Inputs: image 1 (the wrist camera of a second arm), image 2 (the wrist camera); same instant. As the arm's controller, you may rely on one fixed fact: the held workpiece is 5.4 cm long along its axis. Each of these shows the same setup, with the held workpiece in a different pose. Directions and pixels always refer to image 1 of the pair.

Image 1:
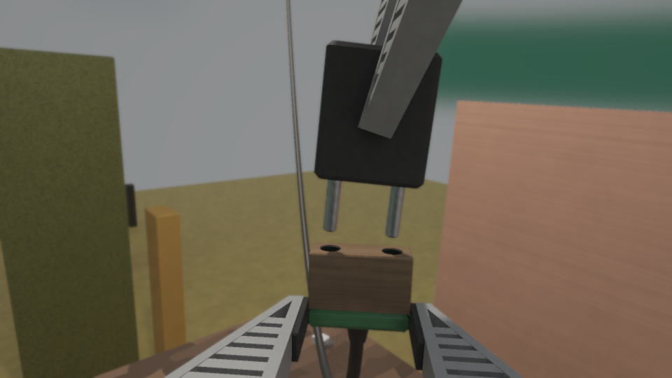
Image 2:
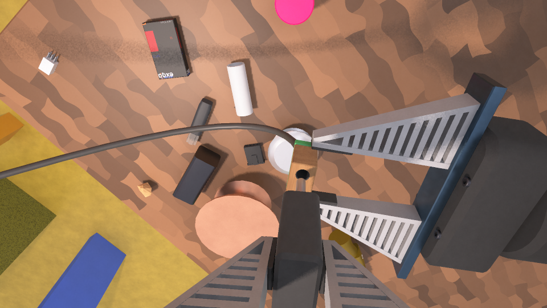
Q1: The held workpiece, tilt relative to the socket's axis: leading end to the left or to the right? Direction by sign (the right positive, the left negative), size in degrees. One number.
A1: -4.5
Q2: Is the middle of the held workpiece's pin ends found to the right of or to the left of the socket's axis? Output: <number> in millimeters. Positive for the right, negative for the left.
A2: 0
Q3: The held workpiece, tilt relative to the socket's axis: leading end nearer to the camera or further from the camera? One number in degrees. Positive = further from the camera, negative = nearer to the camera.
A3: 1.2
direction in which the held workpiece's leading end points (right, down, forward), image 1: [-0.11, 0.98, 0.19]
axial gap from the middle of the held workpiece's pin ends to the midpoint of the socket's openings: 5 mm

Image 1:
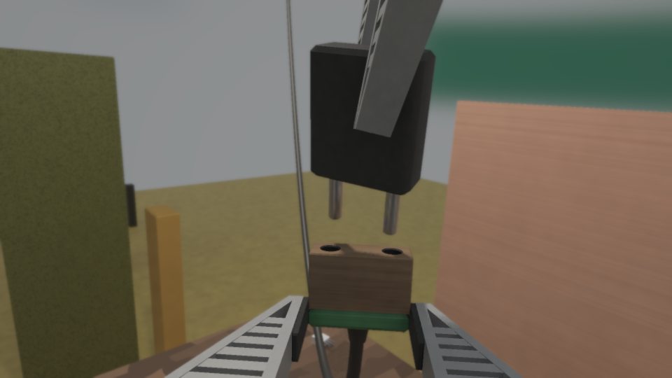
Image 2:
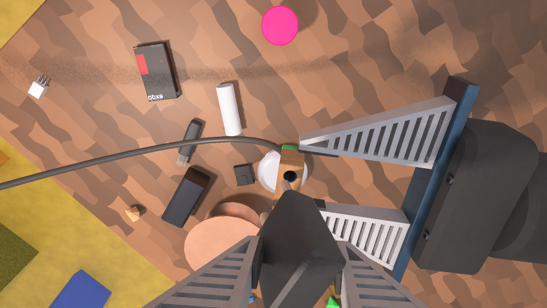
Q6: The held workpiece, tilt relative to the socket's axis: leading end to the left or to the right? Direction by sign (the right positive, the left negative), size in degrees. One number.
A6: -1.0
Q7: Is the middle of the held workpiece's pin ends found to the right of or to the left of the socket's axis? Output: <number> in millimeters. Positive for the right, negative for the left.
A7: 0
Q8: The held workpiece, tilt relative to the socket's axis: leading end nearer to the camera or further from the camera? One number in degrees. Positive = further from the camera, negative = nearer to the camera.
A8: 16.3
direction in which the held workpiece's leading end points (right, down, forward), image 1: [-0.03, 0.90, 0.43]
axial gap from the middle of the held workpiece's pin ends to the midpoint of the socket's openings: 6 mm

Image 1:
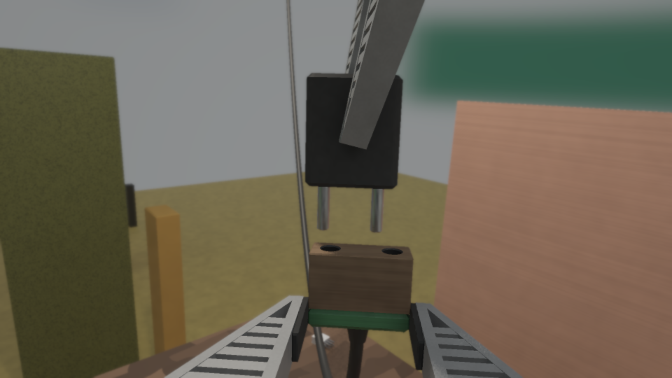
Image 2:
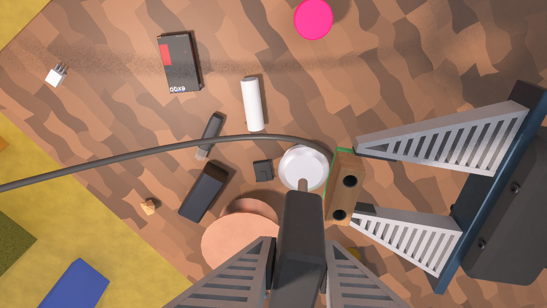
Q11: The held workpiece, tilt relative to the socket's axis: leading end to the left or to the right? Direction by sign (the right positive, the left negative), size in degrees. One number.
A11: 0.0
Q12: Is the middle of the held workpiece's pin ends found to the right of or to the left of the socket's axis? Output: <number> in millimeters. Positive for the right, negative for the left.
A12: -4
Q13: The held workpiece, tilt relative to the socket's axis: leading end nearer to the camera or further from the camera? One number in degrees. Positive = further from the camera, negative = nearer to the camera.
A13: 0.0
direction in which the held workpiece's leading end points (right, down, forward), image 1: [-0.03, 0.99, 0.16]
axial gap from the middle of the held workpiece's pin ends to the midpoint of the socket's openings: 0 mm
